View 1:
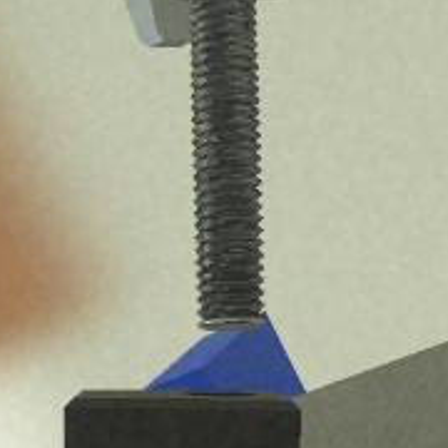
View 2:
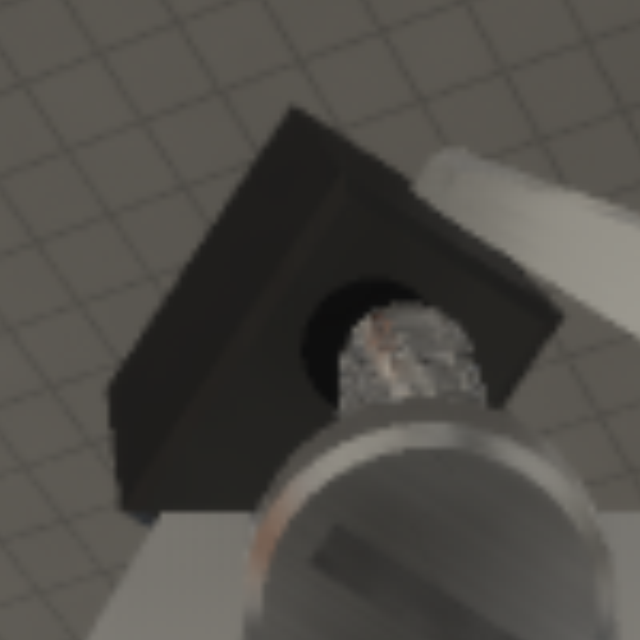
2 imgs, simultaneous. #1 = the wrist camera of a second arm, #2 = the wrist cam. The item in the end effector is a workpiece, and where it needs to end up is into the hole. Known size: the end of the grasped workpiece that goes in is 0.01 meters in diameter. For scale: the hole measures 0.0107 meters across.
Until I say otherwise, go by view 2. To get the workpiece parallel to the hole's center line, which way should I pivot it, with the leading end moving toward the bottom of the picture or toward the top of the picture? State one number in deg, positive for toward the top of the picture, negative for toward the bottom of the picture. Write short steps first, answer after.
Leading end at [407, 367]
50 mm back along its center line: [424, 555]
If it were straight, that would be at [533, 576]
The difference has a component of 25.8 px toward the top of the picture
At about 17.59 px/mm, that's 25.8 / 17.59 = 1.5 mm
Its back end leans asin(1.5 / 50) = 2° that way, so its leading end points toward the bottom of the picture
So: 2
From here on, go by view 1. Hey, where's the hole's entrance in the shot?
[220, 393]
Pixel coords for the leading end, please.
[231, 327]
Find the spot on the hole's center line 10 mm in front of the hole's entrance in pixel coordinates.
[222, 323]
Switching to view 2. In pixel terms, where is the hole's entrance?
[372, 347]
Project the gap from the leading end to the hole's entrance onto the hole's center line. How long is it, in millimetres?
9.4 mm
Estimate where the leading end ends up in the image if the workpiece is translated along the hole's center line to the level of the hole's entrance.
[390, 339]
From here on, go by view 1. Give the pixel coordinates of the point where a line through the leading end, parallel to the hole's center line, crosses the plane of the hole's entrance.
[229, 394]
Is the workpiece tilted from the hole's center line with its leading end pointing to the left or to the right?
Right
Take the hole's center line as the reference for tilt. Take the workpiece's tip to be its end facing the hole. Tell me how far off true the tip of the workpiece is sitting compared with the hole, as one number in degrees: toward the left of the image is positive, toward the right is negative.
-3°
